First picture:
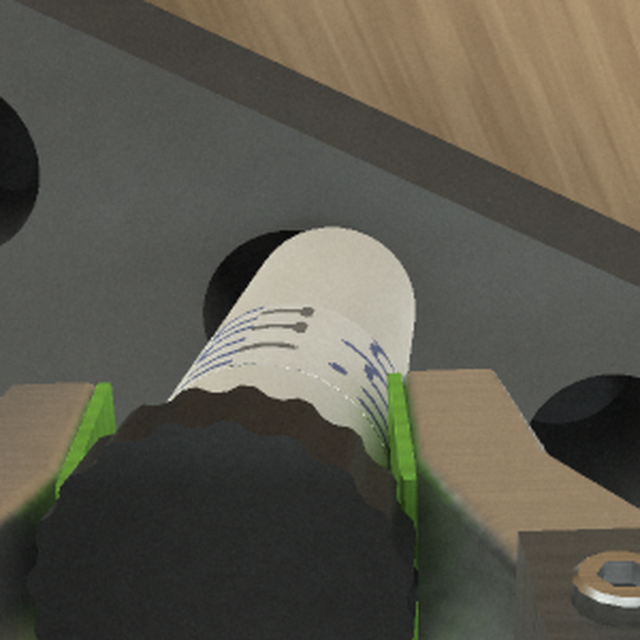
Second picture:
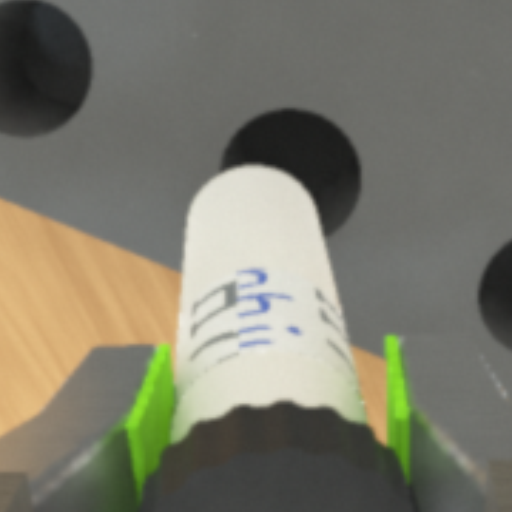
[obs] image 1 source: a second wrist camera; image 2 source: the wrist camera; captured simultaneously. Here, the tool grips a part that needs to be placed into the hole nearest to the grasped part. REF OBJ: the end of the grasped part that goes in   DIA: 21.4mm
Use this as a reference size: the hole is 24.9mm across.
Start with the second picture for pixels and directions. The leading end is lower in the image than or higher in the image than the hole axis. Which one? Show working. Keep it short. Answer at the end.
Leading end at [252, 226], hole at [290, 178]
Gap along the axis ≈ 11.8 mm
Pushed straight in, it lands at [257, 208]
Its miss has a component of 29.7 px down in the image
Scale that way ≈ 5.54 px/mm
Offset = 29.7 / 5.54 = 5.4 mm
=> Lower
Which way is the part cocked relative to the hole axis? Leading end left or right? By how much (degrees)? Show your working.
Leading end at [252, 226]
50 mm back along its center line: [264, 373]
If it were straight, that would be at [221, 340]
The difference has a component of 41.8 px right
At about 8.35 px/mm, that's 41.8 / 8.35 = 5.0 mm
Its tail end leans asin(5.0 / 50) = 6° that way, so its leading end points left
=> Left, 6°
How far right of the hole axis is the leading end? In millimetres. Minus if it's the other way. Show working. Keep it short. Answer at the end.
Leading end at [252, 226], hole at [290, 178]
Gap along the axis ≈ 11.8 mm
Pushed straight in, it lands at [257, 208]
Its miss has a component of 33.0 px left
Scale that way ≈ 5.73 px/mm
Offset = 33.0 / 5.73 = 5.8 mm
=> -5.8
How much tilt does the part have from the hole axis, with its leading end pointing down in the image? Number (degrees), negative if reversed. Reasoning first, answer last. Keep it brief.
Leading end at [252, 226]
50 mm back along its center line: [264, 373]
If it were straight, that would be at [221, 340]
The difference has a component of 35.2 px down in the image
At about 7.72 px/mm, that's 35.2 / 7.72 = 4.6 mm
Its tail end leans asin(4.6 / 50) = 5° that way, so its leading end points up in the image
=> -5
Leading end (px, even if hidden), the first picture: [333, 307]
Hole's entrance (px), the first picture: [291, 316]
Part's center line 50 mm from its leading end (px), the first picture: [285, 431]
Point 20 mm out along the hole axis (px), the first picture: [287, 368]
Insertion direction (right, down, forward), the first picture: [0.02, -0.43, 0.90]
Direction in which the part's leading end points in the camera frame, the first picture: [0.12, -0.34, 0.93]
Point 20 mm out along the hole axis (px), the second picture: [285, 207]
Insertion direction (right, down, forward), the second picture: [0.02, -0.43, 0.90]
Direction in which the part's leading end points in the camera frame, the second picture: [-0.08, -0.51, 0.86]
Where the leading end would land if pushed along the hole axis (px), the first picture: [332, 280]
